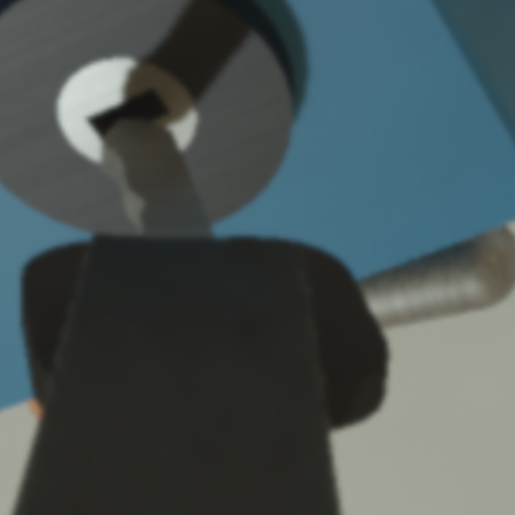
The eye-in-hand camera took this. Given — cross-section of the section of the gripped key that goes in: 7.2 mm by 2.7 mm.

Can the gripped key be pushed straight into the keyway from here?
Not yet. Swing the gripped key's back end 10° left and 19° away from the camera, pivoting on its tip. Roll it 34° counterclockwise, as seen from its back end. Move the gripped key 0.5 mm left and 1.4 mm towards the camera. Then push it straight in.
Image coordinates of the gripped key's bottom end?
(130, 132)
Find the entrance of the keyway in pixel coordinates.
(127, 115)
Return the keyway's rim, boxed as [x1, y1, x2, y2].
[83, 87, 171, 142]
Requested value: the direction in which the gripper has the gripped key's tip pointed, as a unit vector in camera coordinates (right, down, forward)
[-0.18, -0.44, 0.88]
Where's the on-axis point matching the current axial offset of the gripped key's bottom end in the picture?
(126, 120)
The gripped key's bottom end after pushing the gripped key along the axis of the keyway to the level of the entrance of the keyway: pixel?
(131, 127)
